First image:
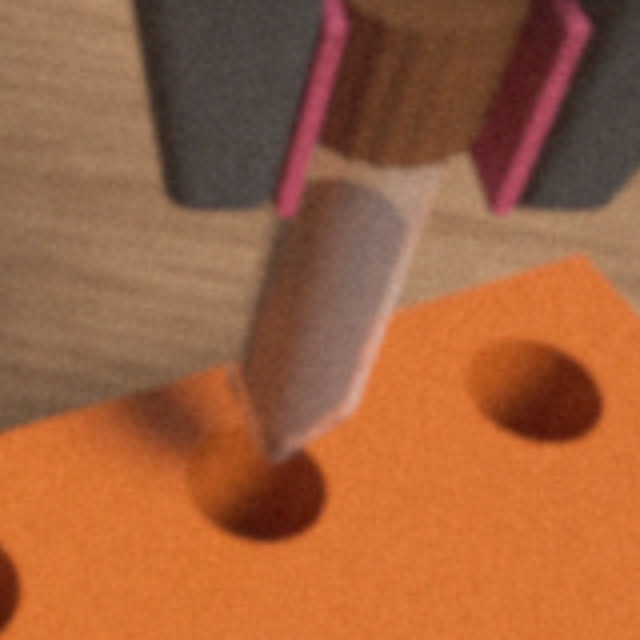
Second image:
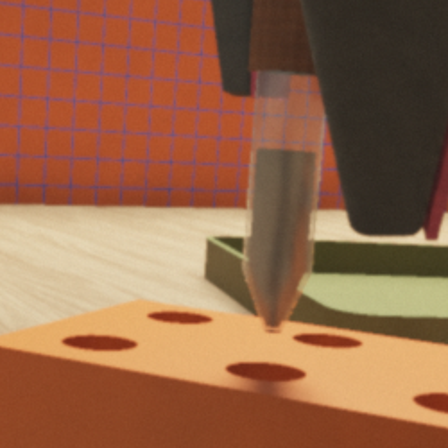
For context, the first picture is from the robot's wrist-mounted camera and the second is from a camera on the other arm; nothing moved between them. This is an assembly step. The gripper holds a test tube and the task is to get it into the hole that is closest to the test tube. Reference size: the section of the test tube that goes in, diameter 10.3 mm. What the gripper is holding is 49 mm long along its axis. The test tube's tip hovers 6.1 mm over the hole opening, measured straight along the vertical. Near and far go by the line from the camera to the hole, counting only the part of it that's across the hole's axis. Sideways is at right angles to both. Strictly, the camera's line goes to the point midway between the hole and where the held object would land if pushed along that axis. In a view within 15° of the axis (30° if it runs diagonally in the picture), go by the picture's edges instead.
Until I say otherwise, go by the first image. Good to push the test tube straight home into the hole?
Yes. It's lined up and straight, so push it straight in.
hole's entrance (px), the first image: x=256, y=483
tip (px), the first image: x=270, y=448
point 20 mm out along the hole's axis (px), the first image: x=302, y=334
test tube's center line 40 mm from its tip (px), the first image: x=388, y=80
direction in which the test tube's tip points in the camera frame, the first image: [-0.02, 0.65, 0.76]
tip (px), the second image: x=272, y=331
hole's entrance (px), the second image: x=265, y=371
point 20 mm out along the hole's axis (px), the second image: x=276, y=240
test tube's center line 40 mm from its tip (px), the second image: x=293, y=60
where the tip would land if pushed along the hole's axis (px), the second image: x=269, y=370
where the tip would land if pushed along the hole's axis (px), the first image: x=257, y=490
